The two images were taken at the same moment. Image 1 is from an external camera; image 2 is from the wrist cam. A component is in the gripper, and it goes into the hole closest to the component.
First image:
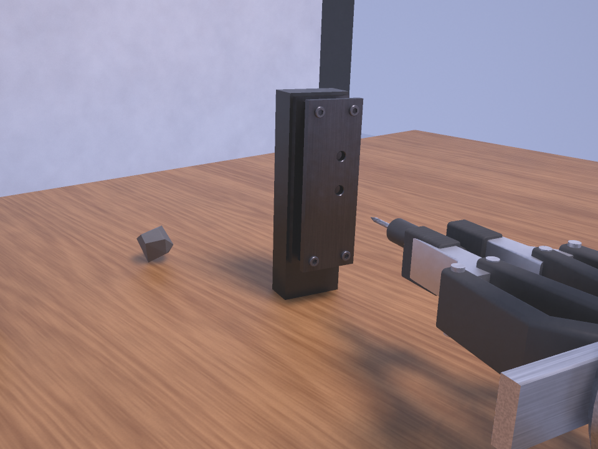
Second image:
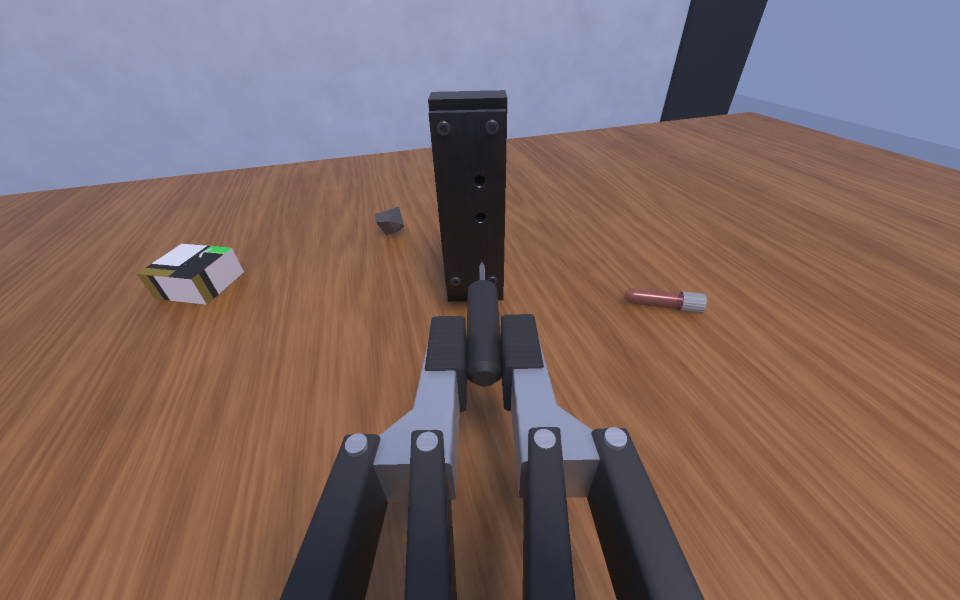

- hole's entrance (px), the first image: (339,190)
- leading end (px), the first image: (370,217)
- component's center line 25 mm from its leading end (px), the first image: (404,233)
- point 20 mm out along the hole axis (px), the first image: (362,200)
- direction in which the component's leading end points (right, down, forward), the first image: [-0.47, -0.29, 0.83]
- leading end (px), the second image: (481,262)
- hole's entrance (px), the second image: (480,217)
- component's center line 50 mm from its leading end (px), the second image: (483,352)
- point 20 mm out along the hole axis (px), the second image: (481,240)
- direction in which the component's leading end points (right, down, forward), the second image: [-0.01, -0.63, 0.78]
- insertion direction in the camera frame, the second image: [-0.02, -0.63, 0.78]
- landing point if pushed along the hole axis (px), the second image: (480,229)
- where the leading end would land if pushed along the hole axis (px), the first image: (339,201)
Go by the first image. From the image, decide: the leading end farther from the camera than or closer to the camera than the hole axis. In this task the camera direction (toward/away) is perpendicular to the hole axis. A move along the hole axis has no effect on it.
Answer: farther
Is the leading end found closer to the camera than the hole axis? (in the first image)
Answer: no
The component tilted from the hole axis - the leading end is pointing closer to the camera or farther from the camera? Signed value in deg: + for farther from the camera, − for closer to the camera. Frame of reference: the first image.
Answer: 0
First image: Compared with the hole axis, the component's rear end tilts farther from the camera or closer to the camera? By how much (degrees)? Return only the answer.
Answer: 0 degrees
